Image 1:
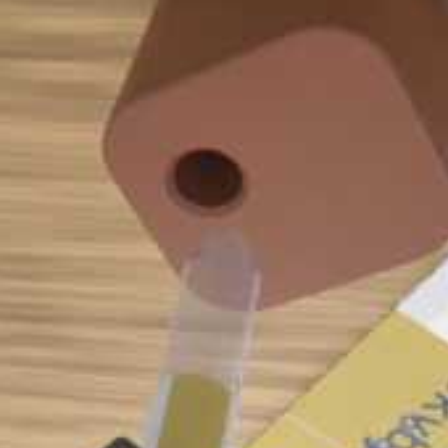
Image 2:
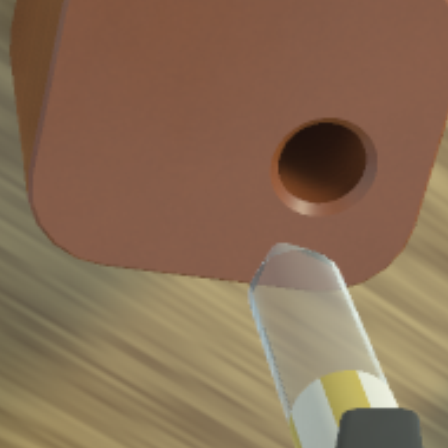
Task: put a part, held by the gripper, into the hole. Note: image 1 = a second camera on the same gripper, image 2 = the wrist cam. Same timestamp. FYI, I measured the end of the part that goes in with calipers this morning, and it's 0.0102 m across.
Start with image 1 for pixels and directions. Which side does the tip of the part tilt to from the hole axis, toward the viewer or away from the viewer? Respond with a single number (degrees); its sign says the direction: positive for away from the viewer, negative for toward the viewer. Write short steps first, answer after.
If it were straight, the part would be seen about 37° from end-on
It's seen about 38° from end-on
Its back end leans 38 - 37 = 1° away from the viewer, so its tip points toward the viewer
Final answer: -1
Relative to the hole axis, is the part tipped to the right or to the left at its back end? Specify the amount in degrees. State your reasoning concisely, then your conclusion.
Tip at [230, 235]
30 mm back along its center line: [198, 383]
If it were straight, that would be at [193, 379]
The difference has a component of 6.4 px to the right
At about 8.19 px/mm, that's 6.4 / 8.19 = 0.8 mm
Its back end leans asin(0.8 / 30) = 2° that way, so its tip points to the left
Final answer: 2° right
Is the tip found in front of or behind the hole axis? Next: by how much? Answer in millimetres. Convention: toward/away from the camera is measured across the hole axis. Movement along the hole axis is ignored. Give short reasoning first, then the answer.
Image 1: tip at [230, 235], hole at [206, 182]
Image 2: tip at [281, 252], hole at [324, 167]
Let g be the gap along the axis, d the offset away from image 1's camera, and s the offset to the right in image 1
s ≈ 5.3 mm
In image 1 it looks 6.0 mm out along the axis: 0.58 g + 0.81 d - 0.02 s = 6.0
In image 2 it looks -8.0 mm across the axis (right is positive): 0.97 d - 0.23 s = -8.0
Solving: g = 20.3 mm, d = -7.0 mm
Final answer: 7.0 mm in front
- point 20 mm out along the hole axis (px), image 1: [183, 261]
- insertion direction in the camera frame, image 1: [0.19, -0.60, 0.78]
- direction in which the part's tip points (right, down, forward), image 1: [0.17, -0.62, 0.77]
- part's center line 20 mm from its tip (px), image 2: [315, 344]
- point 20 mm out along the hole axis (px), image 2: [359, 248]
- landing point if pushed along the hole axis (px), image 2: [251, 170]
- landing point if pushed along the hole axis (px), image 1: [250, 155]
